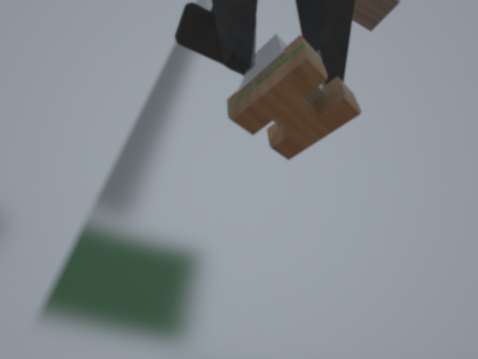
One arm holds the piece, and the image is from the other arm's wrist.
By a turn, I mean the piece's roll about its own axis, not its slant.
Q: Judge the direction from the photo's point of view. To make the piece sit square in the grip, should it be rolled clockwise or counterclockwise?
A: counterclockwise
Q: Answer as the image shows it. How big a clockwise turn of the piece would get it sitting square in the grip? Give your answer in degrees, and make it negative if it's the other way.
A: -18
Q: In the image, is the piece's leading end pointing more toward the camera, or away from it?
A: toward
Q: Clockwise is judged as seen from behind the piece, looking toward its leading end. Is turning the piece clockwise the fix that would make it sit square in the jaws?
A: yes
